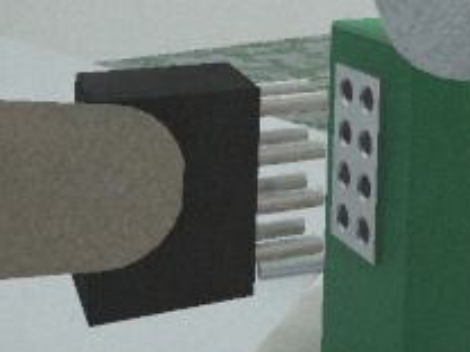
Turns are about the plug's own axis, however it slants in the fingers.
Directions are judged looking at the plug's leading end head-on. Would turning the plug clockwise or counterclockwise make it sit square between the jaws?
clockwise
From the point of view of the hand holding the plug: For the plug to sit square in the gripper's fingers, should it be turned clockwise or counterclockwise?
counterclockwise
